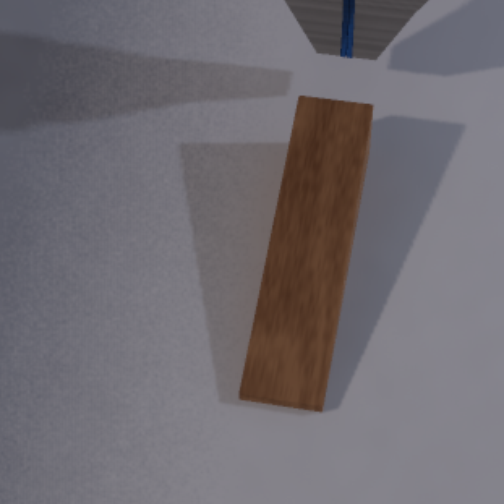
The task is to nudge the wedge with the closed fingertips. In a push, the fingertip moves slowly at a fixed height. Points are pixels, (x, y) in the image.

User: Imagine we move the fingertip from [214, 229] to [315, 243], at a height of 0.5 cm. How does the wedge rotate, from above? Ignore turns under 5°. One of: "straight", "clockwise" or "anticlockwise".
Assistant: anticlockwise
